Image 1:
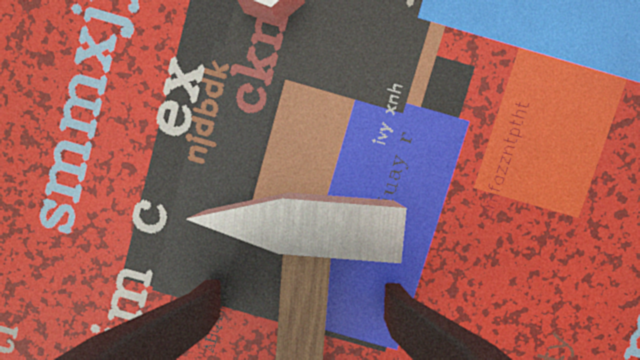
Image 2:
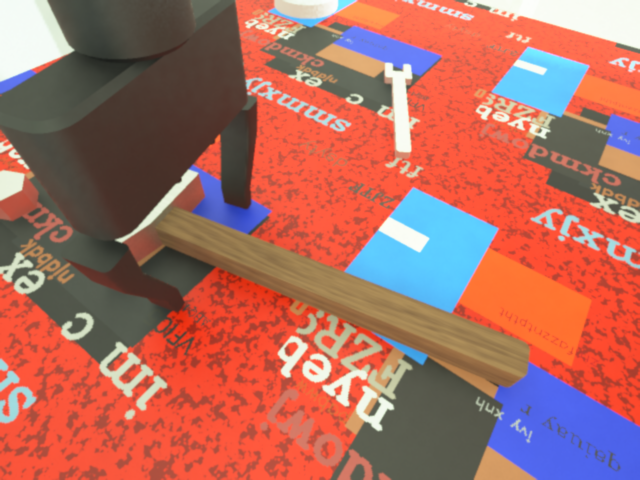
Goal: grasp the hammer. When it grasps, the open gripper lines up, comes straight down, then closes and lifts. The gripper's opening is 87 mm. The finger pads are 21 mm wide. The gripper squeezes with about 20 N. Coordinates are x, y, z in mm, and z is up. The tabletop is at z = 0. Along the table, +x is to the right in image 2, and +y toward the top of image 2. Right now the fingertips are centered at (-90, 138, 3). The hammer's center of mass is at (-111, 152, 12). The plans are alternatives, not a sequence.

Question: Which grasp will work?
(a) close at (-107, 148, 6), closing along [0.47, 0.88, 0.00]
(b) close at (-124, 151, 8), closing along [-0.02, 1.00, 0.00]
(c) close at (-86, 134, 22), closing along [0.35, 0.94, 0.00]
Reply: (a)
